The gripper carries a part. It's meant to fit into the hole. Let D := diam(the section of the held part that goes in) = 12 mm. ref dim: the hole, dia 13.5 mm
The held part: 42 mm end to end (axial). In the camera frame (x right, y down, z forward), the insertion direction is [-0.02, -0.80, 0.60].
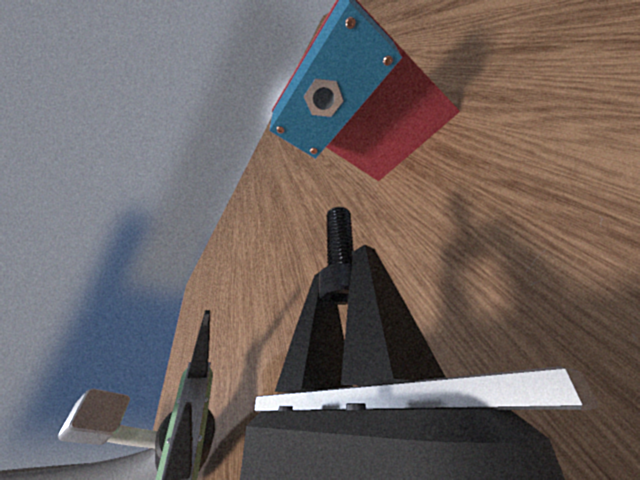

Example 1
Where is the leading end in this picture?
(338, 214)
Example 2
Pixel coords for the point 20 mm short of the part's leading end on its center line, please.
(340, 249)
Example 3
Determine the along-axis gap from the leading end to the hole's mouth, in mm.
80
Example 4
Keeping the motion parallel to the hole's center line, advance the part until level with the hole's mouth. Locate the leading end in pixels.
(330, 124)
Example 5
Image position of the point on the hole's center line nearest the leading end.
(329, 188)
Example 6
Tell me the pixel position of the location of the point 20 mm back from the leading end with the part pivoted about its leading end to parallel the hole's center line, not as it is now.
(341, 248)
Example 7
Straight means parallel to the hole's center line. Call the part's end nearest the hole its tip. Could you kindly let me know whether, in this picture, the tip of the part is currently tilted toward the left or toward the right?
The tip is tilted toward the right.
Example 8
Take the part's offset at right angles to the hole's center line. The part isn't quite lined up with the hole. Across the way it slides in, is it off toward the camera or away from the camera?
away
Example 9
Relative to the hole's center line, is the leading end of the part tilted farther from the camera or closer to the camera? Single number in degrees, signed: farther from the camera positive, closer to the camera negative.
-2.9
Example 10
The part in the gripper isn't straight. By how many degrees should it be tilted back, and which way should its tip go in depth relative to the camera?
2.9°, tip away from the camera
